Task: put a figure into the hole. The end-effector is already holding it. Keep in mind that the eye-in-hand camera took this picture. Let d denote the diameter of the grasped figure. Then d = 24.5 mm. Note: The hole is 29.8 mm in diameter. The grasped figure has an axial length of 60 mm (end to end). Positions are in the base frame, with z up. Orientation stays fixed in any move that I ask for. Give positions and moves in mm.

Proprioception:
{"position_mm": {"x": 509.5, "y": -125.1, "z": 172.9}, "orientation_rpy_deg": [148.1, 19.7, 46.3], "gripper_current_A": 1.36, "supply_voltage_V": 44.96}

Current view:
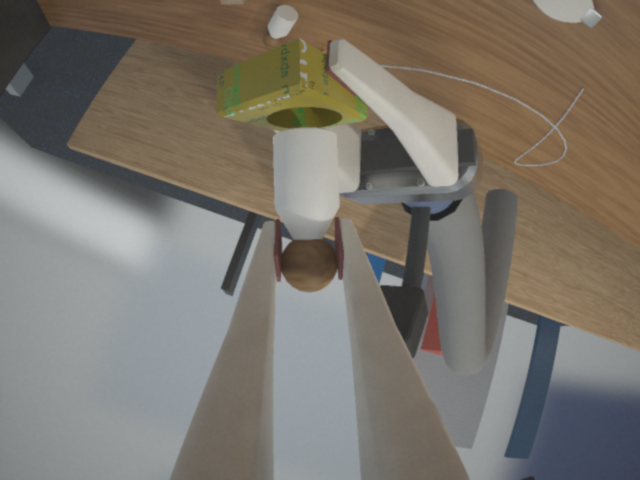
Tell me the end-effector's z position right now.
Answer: 172.9
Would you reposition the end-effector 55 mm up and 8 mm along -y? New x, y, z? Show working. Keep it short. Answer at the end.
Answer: Now at {"x": 509.5, "y": -125.1, "z": 172.9}
Move by {"x": 0.0, "y": -8.0, "z": 55.0}
x: 509.5 + 0.0 = 509.5
y: -125.1 - 8.0 = -133.1
z: 172.9 + 55.0 = 227.9
Answer: {"x": 509.5, "y": -133.1, "z": 227.9}
